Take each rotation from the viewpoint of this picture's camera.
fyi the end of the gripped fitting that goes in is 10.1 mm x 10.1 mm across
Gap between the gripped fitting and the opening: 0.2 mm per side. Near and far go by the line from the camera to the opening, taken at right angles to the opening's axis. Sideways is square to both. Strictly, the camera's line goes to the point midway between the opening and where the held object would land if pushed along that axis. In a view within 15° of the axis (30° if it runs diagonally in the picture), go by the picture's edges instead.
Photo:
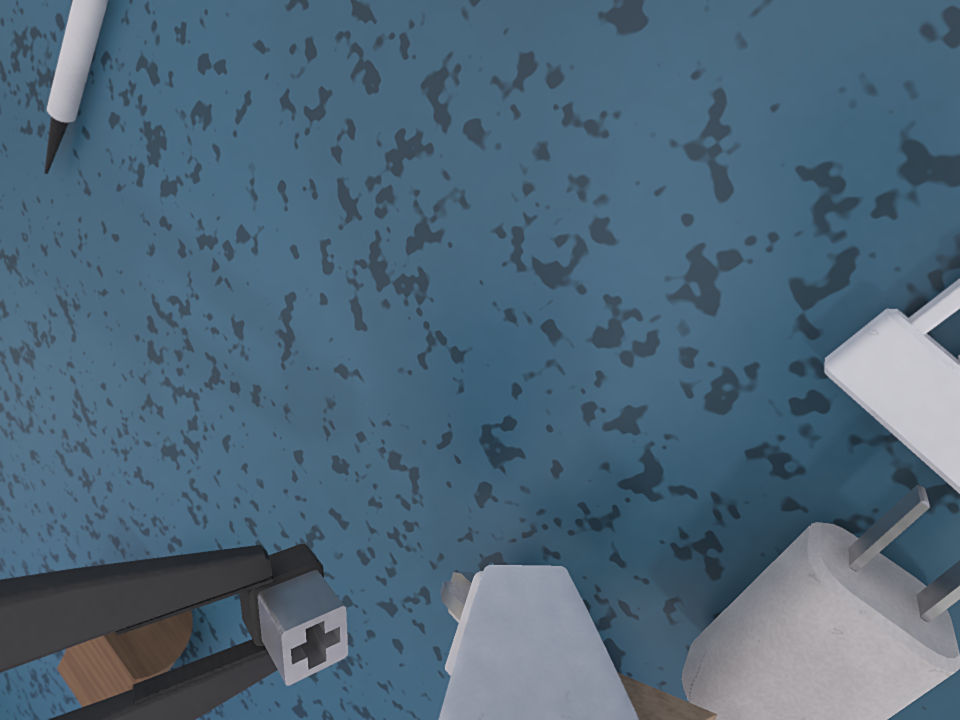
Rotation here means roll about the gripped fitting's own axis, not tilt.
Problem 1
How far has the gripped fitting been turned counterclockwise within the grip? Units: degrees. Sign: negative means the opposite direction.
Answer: -20
